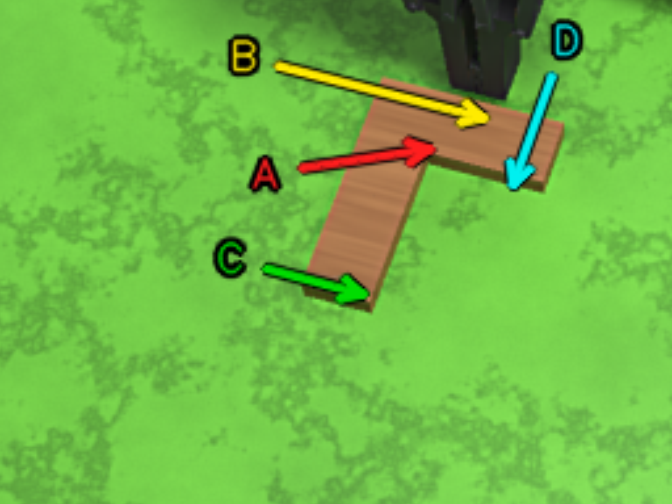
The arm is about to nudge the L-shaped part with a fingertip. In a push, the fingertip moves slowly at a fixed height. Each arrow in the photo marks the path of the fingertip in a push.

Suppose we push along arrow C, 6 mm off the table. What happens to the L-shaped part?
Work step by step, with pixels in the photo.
The push goes from [266, 268] to [362, 294].
In the photo, it goes mostly right.
The center of mass is at [417, 176].
The push's line passes below the center of mass.
Pushing right, below the center of mass, turns it counterclockwise.
Answer: It slides, and turns counterclockwise by about 25° (seen from above).
